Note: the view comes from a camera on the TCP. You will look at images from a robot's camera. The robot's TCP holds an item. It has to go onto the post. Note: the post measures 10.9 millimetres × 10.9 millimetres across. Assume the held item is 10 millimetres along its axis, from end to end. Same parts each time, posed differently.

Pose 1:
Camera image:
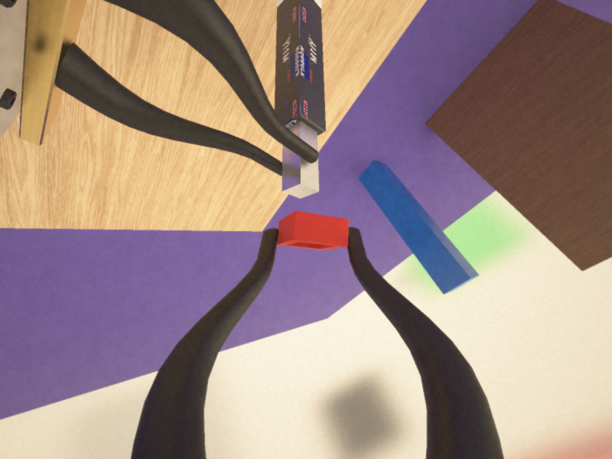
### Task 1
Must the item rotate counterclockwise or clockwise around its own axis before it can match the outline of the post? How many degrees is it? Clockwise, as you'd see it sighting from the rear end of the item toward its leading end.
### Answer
clockwise, 26°

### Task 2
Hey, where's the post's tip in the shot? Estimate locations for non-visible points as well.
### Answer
(300, 191)

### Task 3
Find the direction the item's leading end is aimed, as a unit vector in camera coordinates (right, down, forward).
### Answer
[0.07, -0.98, 0.19]

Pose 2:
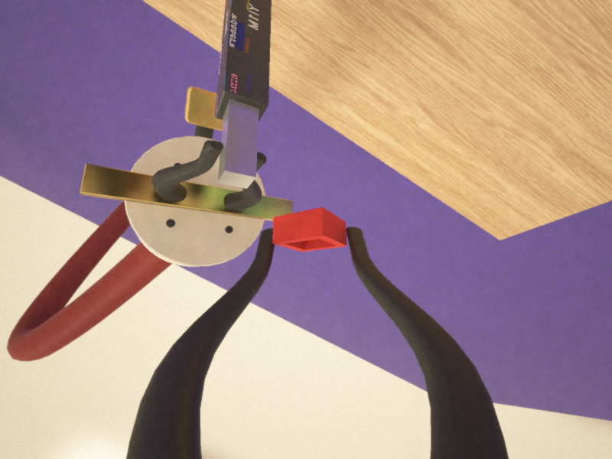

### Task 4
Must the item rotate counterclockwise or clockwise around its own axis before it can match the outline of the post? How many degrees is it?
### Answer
counterclockwise, 31°

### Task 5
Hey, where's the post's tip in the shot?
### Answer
(236, 180)

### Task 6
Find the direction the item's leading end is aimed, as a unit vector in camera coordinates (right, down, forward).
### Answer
[-0.02, -0.96, 0.28]

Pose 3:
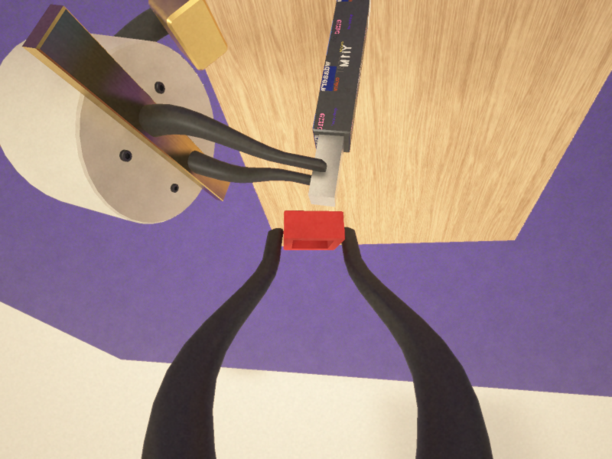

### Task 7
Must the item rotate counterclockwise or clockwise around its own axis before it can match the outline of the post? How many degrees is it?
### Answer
counterclockwise, 12°

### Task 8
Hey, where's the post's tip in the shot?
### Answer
(322, 201)

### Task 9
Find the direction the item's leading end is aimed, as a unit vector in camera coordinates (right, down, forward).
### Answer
[-0.01, -0.96, 0.28]

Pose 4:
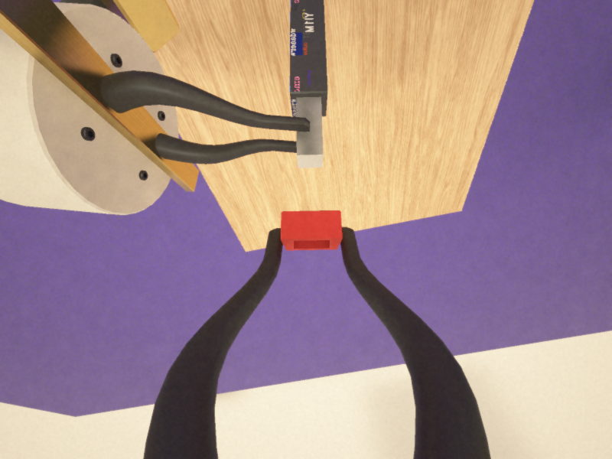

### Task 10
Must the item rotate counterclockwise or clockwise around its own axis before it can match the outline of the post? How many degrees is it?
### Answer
0°

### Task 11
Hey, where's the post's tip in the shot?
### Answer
(310, 161)

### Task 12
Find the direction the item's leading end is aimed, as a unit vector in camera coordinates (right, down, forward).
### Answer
[-0.01, -0.96, 0.28]

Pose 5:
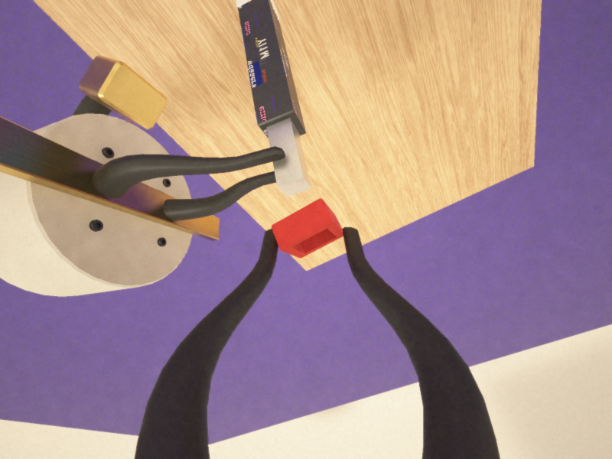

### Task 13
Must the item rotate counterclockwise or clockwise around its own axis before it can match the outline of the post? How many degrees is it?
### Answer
clockwise, 1°

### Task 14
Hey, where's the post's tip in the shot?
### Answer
(295, 187)

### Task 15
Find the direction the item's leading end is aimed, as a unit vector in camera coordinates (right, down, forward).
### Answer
[-0.38, -0.84, 0.37]

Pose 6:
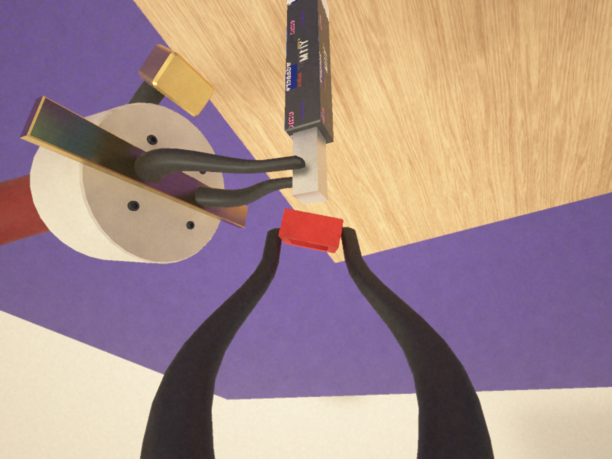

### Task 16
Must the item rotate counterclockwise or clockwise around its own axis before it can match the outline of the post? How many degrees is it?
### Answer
counterclockwise, 23°

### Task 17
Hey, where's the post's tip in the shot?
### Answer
(310, 197)

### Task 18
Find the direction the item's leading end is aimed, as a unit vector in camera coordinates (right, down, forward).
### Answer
[0.20, -0.96, 0.20]

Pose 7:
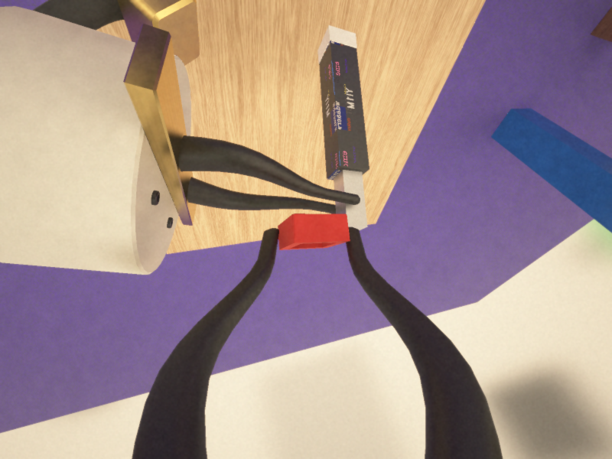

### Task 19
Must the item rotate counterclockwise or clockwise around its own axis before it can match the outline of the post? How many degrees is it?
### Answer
counterclockwise, 1°

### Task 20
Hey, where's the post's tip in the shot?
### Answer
(352, 228)

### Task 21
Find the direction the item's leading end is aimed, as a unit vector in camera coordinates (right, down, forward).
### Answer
[-0.08, -0.98, 0.19]

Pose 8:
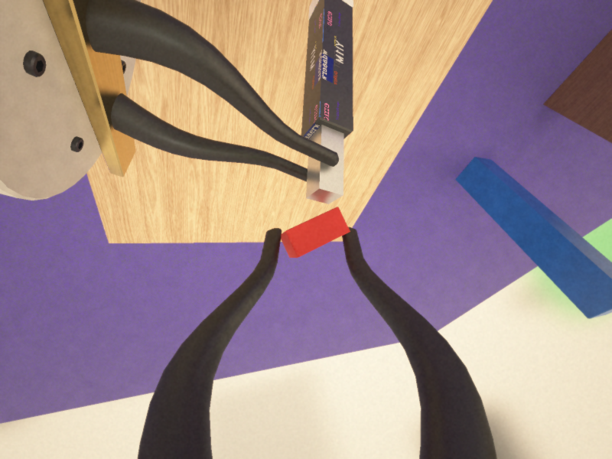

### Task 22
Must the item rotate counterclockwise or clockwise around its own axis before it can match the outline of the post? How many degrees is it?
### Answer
clockwise, 18°

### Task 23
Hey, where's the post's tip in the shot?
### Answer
(324, 196)

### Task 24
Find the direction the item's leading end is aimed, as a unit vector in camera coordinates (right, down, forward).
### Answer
[-0.43, -0.90, 0.02]
